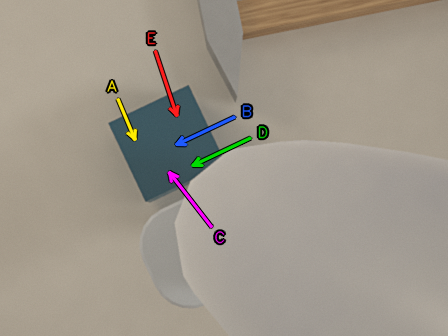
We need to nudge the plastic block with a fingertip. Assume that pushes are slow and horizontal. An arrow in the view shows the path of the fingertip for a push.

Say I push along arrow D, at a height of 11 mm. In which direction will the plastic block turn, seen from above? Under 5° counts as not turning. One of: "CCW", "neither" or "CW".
CW
